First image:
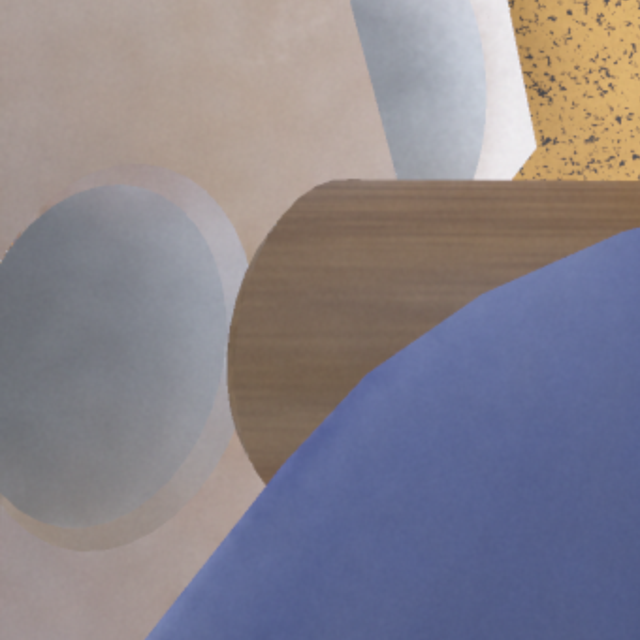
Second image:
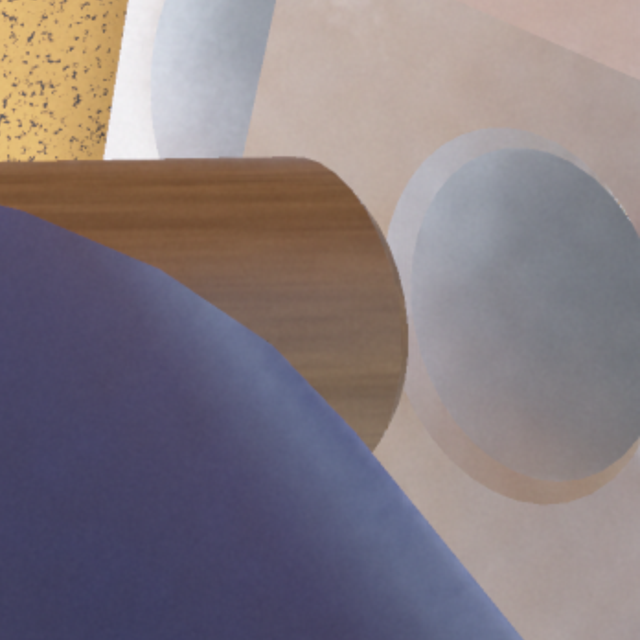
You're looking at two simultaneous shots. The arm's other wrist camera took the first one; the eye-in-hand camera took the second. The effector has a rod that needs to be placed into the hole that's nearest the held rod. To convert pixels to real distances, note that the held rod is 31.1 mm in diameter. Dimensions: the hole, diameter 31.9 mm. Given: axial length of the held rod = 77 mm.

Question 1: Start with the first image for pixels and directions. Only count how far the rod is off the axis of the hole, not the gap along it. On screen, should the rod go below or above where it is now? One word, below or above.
below

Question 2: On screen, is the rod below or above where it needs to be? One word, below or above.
above
